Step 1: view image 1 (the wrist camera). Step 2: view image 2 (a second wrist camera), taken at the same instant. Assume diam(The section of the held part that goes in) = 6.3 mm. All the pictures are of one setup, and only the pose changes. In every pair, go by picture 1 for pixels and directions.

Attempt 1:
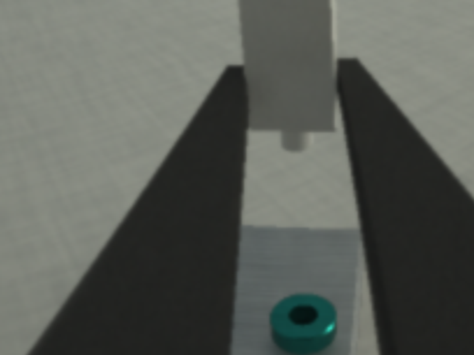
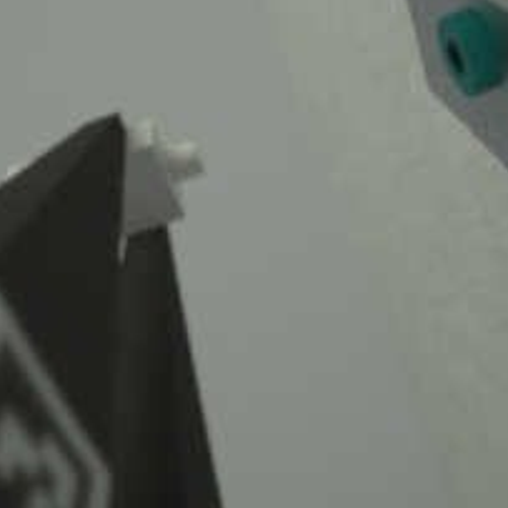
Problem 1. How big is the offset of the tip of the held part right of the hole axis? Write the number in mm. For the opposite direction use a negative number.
0.0
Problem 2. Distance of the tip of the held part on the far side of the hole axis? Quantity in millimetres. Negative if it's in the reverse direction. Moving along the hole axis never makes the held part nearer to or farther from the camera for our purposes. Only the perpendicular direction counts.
0.0
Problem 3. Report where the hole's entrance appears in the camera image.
(303, 314)

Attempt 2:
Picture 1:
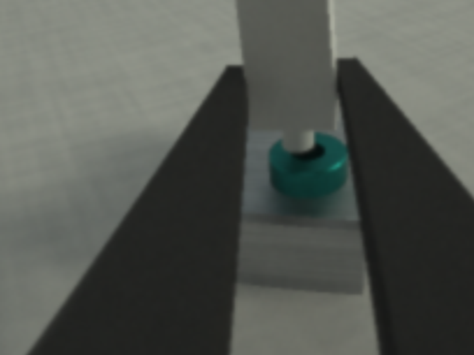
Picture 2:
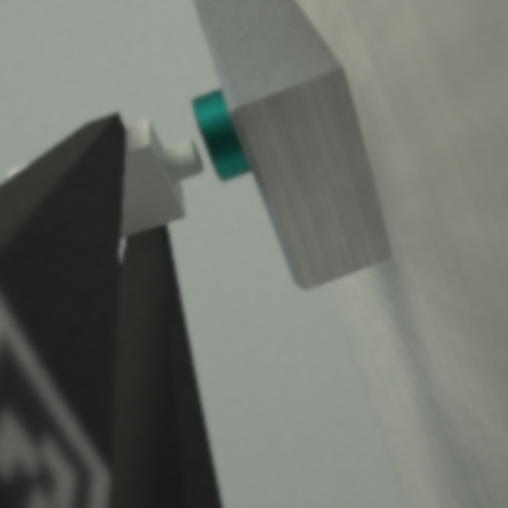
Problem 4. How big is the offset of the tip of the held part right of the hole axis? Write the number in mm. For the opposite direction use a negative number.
-1.8
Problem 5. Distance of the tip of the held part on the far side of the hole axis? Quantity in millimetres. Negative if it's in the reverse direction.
-0.9
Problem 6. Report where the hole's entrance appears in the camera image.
(307, 151)

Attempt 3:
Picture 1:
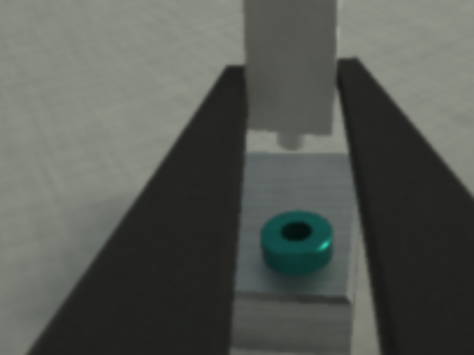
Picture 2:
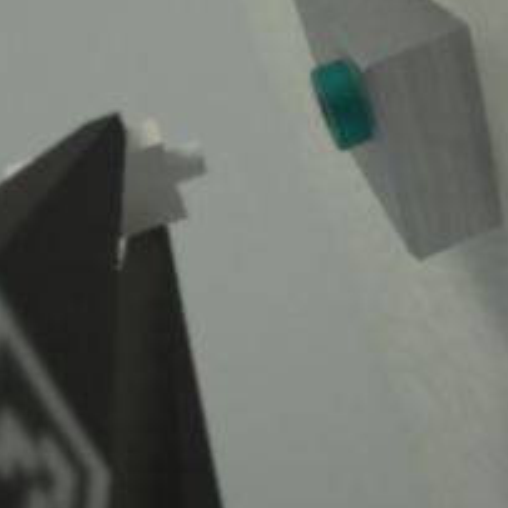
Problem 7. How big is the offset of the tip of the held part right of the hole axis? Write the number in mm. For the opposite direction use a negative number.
0.0
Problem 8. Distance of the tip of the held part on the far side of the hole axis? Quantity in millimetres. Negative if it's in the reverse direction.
0.0
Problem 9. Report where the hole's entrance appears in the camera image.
(296, 231)

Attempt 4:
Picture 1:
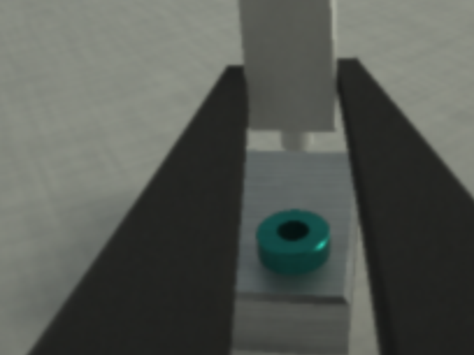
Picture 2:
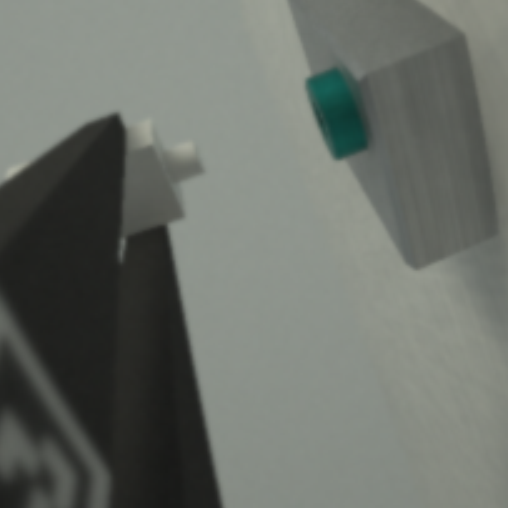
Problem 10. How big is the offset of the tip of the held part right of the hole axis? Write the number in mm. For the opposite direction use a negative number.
1.5
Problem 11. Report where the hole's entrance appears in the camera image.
(293, 230)

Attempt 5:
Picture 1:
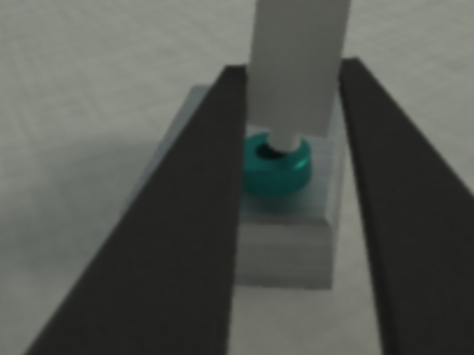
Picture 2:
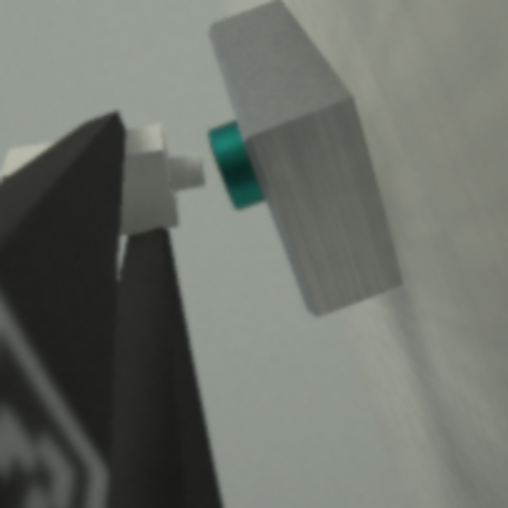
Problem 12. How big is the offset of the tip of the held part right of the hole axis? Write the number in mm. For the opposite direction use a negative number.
2.5
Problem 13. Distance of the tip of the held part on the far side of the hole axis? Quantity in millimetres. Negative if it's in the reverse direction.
-2.3
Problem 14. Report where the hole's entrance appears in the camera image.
(271, 150)

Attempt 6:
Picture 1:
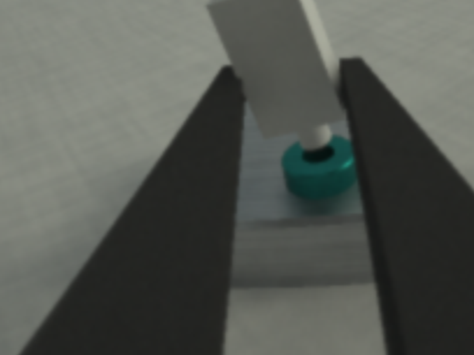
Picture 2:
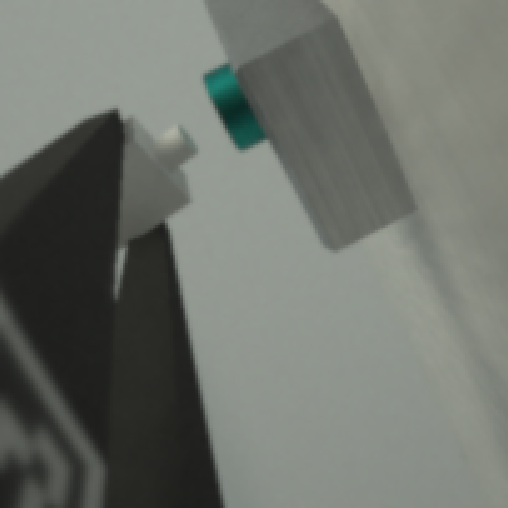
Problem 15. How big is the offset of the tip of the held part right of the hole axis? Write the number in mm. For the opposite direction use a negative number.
0.1
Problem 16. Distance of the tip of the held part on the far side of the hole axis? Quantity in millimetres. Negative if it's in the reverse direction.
-5.6
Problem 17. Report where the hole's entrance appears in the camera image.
(318, 153)
